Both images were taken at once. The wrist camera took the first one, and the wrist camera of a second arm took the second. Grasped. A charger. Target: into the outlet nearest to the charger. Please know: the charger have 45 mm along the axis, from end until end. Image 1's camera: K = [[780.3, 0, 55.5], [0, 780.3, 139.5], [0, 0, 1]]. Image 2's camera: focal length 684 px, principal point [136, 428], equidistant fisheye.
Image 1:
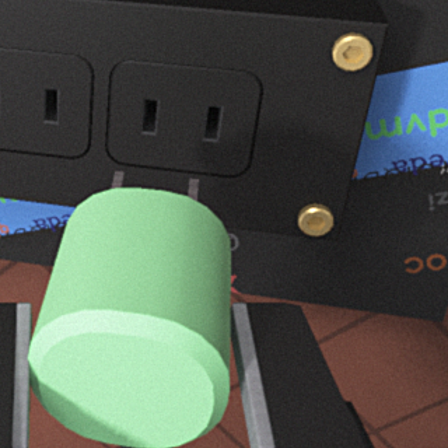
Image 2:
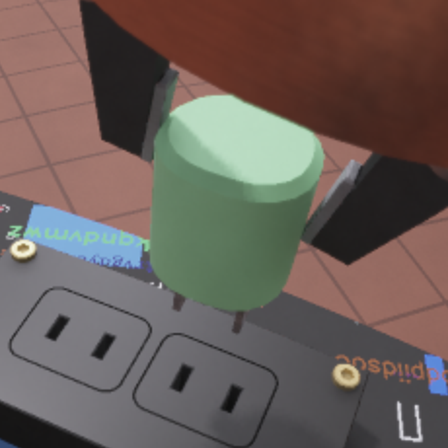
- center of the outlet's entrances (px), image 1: [181, 120]
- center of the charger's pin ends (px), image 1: [155, 189]
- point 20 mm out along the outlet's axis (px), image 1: [174, 169]
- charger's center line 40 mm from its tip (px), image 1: [129, 361]
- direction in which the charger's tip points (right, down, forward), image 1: [0.19, -0.51, 0.84]
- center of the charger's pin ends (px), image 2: [210, 311]
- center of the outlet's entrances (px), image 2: [207, 388]
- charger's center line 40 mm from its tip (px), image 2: [238, 161]
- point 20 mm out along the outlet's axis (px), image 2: [218, 336]
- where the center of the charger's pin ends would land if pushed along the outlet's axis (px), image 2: [195, 384]
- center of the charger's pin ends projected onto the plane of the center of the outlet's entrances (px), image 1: [167, 119]

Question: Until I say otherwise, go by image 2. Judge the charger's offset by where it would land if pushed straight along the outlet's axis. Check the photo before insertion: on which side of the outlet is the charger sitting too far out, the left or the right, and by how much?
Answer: The left, 3 mm

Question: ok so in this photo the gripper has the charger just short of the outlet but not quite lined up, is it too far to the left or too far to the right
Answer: too far to the left

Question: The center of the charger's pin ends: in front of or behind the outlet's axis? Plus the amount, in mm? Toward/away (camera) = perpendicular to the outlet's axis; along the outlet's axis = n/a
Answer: 0 mm

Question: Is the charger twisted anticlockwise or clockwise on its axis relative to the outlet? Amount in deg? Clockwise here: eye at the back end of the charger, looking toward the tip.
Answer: anticlockwise, 1°

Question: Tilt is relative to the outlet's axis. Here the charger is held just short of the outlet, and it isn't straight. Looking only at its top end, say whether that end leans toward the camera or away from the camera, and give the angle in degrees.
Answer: Toward the camera, 3°

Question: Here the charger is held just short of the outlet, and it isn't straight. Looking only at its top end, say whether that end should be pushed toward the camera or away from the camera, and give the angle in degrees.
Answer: Away from the camera, 3°

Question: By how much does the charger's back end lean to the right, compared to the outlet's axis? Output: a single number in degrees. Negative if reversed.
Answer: 0
